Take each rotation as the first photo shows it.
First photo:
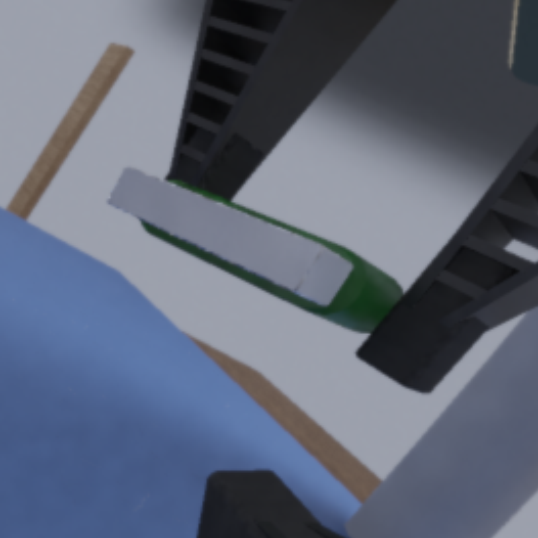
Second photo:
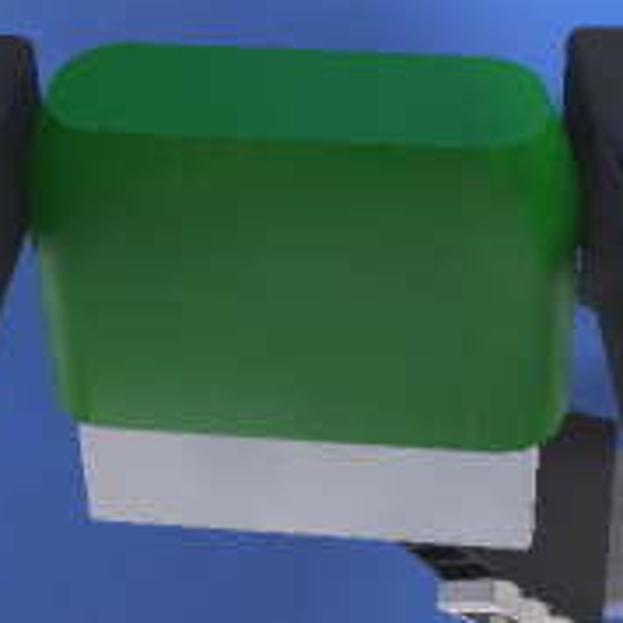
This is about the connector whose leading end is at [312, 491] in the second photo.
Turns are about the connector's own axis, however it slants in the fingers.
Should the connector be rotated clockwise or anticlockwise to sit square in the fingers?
clockwise
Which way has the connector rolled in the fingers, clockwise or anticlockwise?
anticlockwise
